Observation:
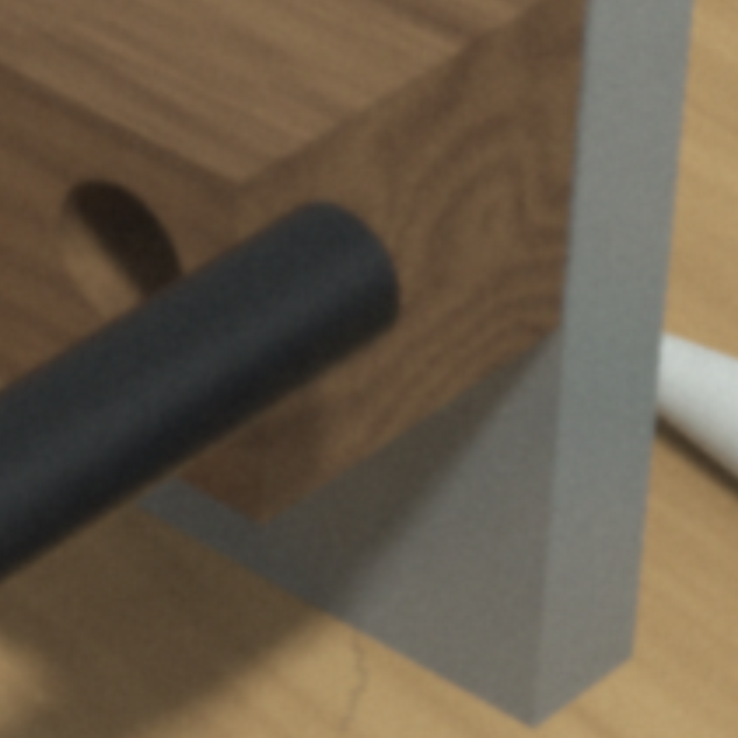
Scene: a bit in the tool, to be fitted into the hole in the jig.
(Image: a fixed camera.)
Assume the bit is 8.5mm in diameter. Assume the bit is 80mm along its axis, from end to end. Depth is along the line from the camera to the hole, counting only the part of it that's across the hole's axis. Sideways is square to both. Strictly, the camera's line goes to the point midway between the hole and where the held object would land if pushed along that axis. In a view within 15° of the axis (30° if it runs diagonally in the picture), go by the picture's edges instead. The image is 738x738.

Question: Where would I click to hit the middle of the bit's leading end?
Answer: (349,266)
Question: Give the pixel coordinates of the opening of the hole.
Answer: (120,257)
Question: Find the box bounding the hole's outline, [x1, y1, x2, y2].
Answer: [58, 179, 183, 334]
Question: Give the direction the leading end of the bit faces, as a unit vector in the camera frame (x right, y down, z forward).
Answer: [0.70, -0.42, 0.58]
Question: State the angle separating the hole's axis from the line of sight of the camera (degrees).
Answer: 52
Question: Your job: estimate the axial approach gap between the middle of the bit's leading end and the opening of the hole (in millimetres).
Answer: 0
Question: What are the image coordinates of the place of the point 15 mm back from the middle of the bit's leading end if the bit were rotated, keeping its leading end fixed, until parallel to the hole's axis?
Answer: (161,385)
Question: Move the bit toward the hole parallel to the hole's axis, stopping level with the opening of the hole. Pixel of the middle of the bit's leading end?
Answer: (351,265)
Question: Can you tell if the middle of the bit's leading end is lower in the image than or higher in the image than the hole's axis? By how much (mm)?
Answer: 7 mm lower
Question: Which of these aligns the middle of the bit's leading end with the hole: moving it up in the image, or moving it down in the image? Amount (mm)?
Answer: 7 mm up
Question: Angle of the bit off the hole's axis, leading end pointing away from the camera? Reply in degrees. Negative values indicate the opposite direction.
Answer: 0
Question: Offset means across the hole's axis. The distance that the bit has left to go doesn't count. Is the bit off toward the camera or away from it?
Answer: toward
